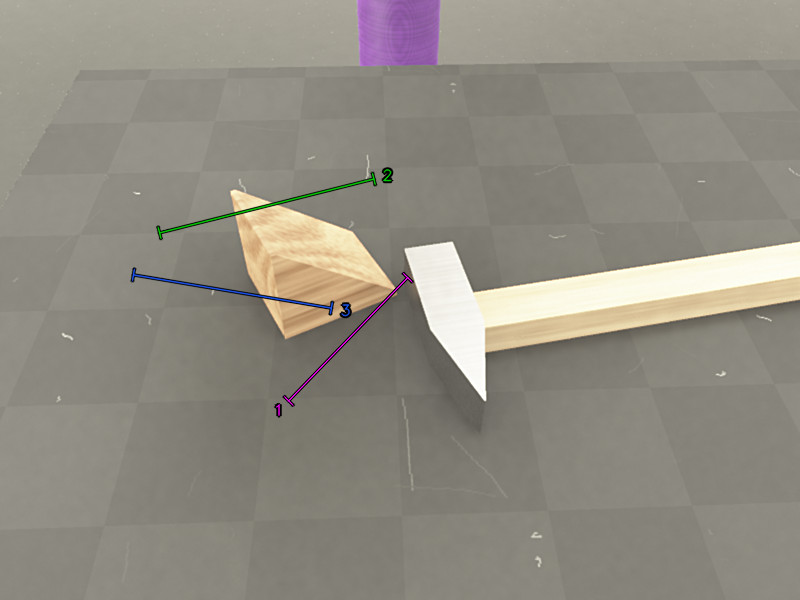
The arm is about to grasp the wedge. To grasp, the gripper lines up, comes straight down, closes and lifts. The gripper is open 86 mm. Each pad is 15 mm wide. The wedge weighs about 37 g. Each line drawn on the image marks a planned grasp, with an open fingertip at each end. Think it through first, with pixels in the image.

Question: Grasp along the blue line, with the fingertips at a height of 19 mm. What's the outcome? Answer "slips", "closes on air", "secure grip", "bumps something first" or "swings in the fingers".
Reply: Open fingertips: [133, 274] and [331, 308]
Way in: clear.
The fingers overlap it by 28 mm from their tips.
They meet a corner or a slope.
That's too steep for friction to hold.
Answer: slips
